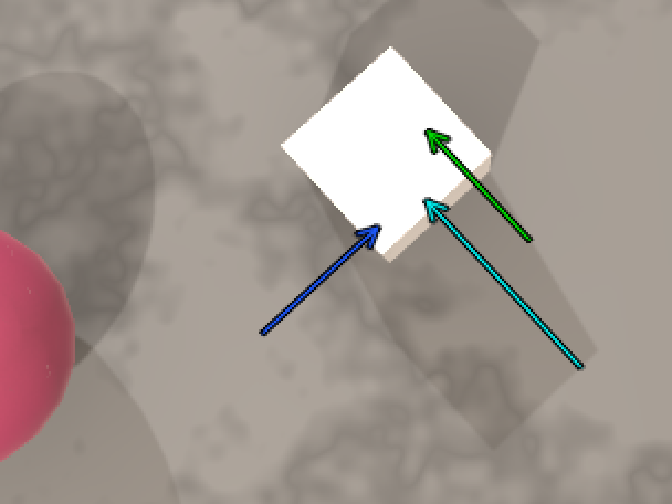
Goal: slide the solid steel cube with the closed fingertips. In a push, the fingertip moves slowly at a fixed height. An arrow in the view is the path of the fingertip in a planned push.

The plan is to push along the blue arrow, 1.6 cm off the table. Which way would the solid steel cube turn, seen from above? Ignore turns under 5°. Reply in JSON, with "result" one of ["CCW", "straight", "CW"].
{"result": "CCW"}
